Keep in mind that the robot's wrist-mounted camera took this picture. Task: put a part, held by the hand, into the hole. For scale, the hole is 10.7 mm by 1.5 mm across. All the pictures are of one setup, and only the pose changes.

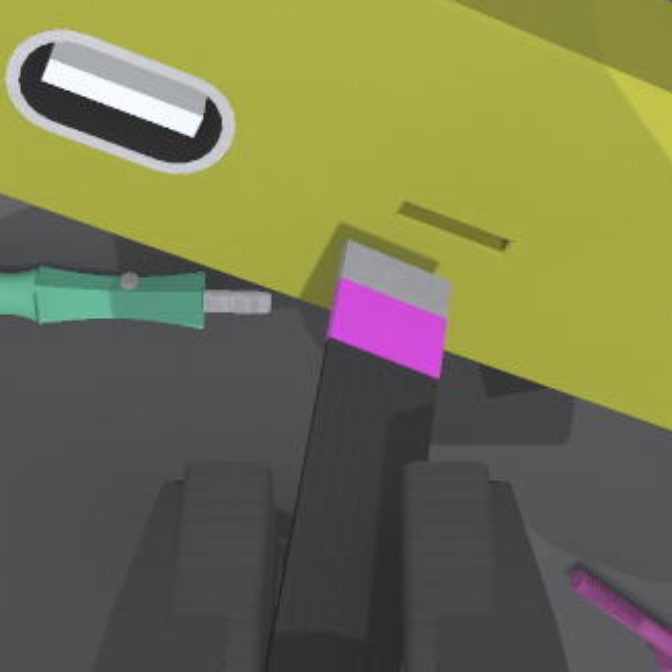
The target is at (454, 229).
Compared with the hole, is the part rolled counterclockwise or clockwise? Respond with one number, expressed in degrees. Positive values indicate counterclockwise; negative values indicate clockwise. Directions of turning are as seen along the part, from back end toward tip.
-2
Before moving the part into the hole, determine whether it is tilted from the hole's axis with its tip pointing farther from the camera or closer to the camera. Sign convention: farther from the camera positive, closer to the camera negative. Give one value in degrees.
-14
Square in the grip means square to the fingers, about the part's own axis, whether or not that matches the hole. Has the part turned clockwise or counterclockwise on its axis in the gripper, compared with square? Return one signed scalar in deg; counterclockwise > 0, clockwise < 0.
-26
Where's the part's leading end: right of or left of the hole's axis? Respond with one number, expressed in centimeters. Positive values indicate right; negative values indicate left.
-0.5
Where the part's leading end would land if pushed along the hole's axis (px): (397, 226)

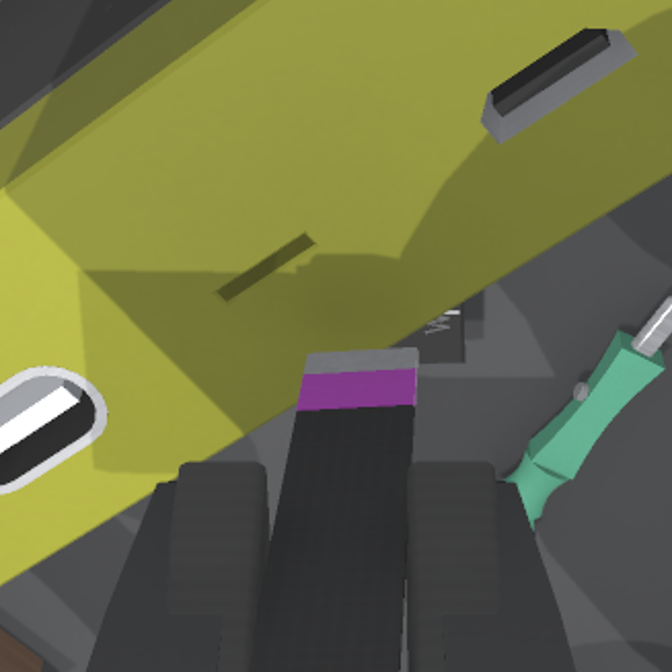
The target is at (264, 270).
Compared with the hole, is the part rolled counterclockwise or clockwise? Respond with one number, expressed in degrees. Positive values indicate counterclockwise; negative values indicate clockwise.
-32
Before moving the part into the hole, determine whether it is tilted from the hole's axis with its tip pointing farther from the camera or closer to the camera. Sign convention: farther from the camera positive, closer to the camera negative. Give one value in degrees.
8
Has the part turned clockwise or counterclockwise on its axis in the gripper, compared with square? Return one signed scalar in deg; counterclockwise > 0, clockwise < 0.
5
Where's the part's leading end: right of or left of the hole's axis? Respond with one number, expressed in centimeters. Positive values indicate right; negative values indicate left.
1.0
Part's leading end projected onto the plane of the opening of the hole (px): (363, 339)

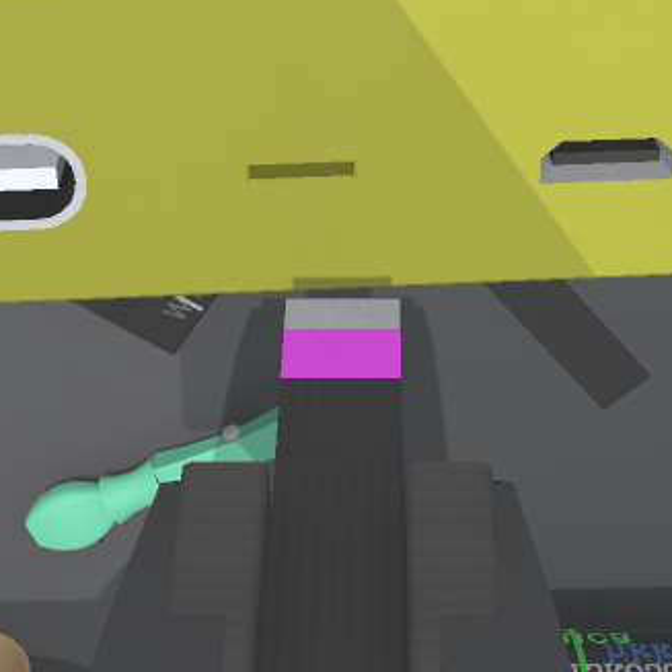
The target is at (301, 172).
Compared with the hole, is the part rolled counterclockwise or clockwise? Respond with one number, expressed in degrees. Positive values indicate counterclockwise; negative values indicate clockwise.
0
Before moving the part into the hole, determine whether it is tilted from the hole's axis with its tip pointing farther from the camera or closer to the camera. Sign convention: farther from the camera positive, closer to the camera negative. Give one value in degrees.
-11
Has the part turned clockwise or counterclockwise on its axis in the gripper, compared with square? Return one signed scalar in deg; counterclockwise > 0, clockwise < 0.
0
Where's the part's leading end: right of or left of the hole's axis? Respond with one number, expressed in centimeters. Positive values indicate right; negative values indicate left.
0.3
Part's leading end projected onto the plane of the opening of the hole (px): (331, 200)

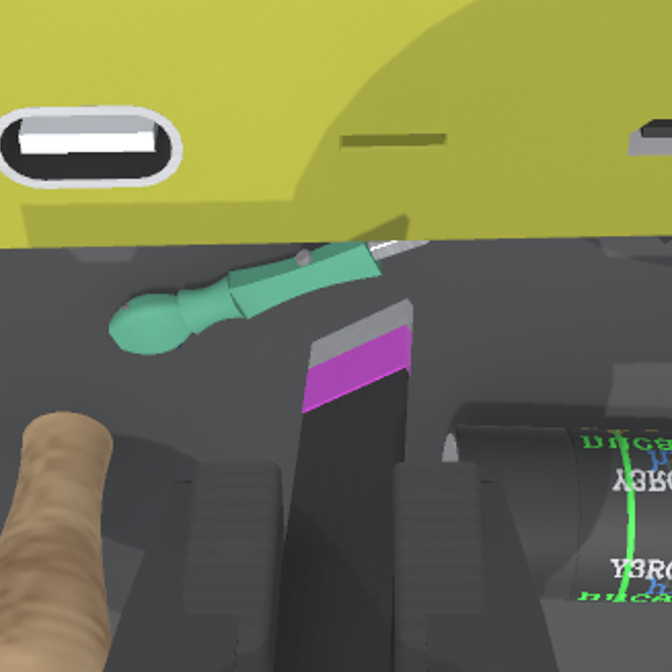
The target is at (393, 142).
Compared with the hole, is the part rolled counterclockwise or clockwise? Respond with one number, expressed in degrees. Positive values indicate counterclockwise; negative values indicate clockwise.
31
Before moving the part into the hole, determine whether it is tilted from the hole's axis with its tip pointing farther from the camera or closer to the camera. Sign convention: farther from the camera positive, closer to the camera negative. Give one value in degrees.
9
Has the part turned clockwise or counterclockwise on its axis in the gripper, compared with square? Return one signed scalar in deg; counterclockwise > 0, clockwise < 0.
31
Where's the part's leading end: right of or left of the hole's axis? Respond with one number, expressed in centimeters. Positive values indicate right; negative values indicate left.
-0.4
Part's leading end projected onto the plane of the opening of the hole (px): (356, 156)
